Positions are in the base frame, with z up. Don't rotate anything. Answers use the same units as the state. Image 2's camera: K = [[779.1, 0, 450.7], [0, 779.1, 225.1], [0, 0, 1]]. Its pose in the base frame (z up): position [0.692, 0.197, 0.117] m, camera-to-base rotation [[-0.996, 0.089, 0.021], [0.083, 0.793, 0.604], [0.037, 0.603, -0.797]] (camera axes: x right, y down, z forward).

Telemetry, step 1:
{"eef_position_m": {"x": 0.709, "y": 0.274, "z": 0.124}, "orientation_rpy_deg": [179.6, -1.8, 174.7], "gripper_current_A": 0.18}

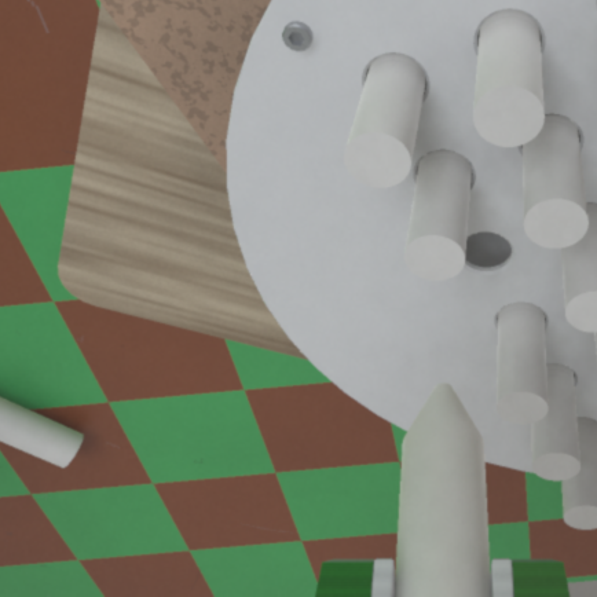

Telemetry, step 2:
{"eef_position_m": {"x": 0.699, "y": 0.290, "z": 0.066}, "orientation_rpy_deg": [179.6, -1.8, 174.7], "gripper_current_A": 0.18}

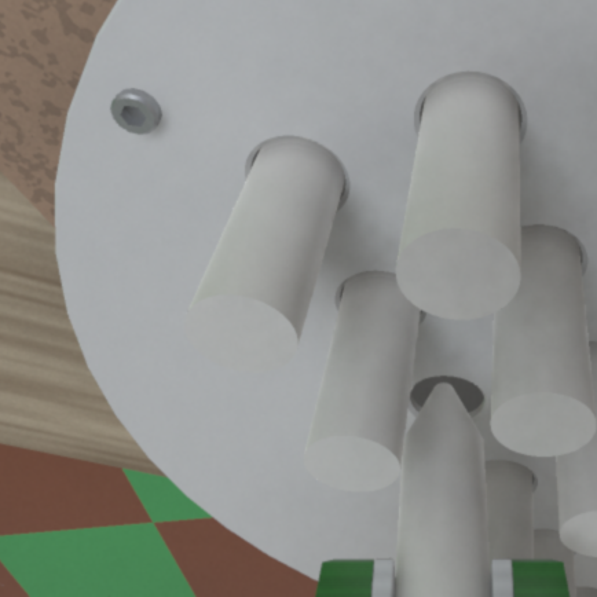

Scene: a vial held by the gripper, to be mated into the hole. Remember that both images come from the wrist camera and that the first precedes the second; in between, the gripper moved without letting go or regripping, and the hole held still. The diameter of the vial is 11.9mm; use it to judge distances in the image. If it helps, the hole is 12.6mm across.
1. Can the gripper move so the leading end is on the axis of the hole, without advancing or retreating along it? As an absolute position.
{"x": 0.699, "y": 0.298, "z": 0.066}
